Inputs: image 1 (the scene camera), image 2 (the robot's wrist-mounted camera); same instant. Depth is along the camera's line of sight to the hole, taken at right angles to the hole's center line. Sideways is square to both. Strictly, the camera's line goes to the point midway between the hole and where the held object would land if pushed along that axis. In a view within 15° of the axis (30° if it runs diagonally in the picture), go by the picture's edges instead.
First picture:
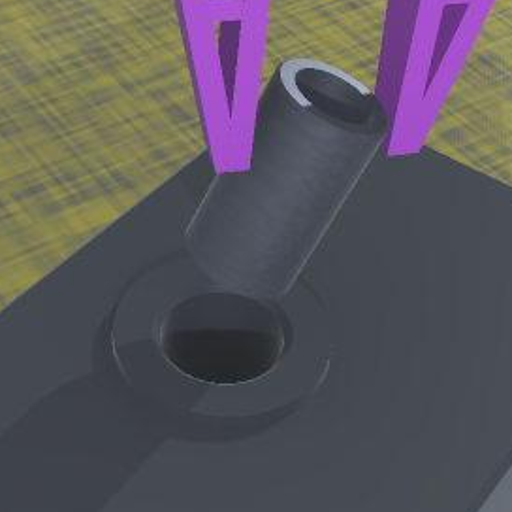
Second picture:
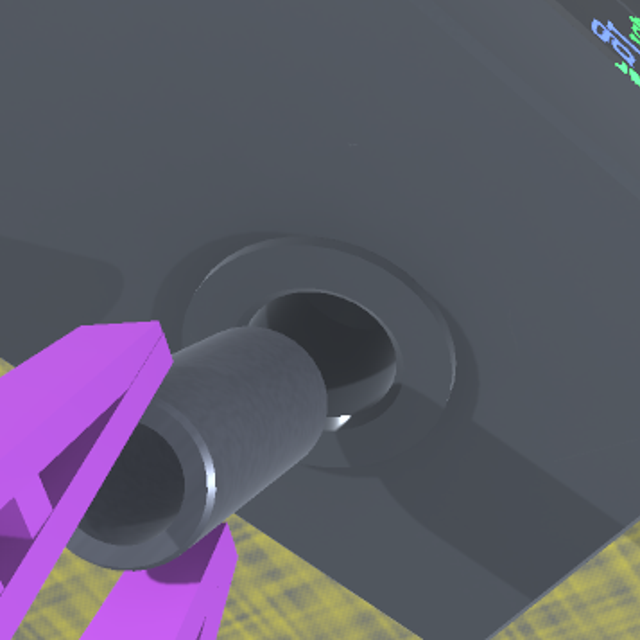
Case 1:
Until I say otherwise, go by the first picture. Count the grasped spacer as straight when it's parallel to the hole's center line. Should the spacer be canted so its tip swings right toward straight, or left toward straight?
Right
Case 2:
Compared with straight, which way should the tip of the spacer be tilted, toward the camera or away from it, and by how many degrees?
Away from the camera, 7°
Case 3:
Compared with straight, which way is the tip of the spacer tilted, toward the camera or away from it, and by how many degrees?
Toward the camera, 7°
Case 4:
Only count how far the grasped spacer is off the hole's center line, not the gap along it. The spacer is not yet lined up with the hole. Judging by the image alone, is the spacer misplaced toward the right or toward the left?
Toward the right
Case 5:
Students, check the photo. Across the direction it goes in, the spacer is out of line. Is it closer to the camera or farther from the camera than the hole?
Farther
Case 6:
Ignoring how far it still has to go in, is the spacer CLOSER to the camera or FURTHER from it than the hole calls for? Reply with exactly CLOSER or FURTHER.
FURTHER
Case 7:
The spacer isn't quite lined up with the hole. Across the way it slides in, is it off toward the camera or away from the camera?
away
